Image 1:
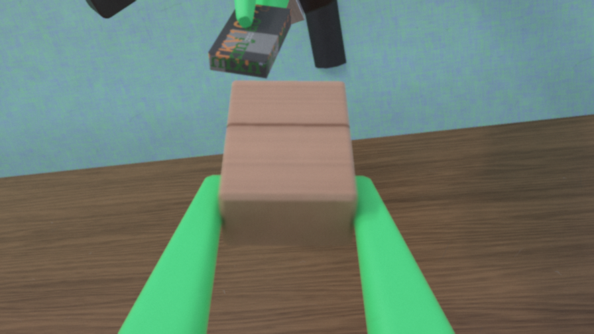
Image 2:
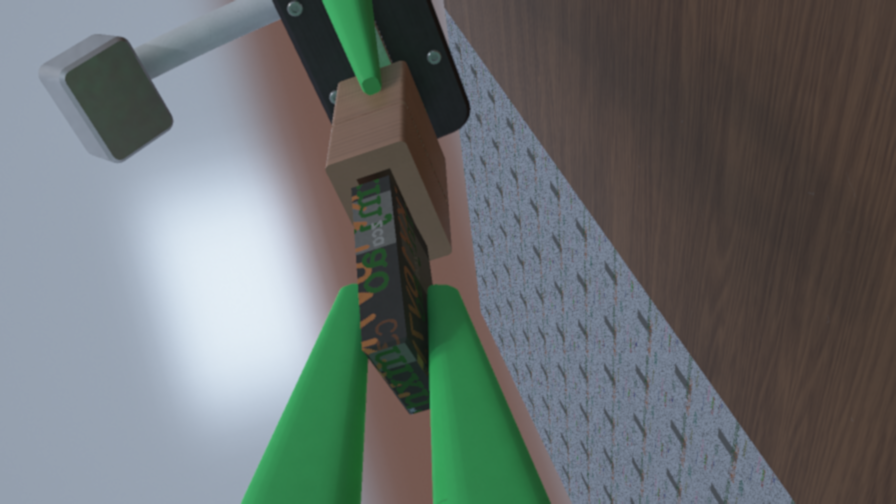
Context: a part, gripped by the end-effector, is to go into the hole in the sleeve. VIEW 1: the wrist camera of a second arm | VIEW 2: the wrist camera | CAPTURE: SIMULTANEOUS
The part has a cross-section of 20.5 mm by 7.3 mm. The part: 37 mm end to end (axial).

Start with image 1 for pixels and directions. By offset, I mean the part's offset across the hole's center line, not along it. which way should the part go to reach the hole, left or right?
right

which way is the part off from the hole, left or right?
left

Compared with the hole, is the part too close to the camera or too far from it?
Too far

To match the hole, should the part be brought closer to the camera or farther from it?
Closer

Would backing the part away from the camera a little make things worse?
Yes

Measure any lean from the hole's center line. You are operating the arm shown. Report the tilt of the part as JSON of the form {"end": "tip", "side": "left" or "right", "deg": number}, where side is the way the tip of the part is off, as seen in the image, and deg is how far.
{"end": "tip", "side": "left", "deg": 13}

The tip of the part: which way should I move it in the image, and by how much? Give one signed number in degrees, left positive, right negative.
-13°

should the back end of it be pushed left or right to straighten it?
left
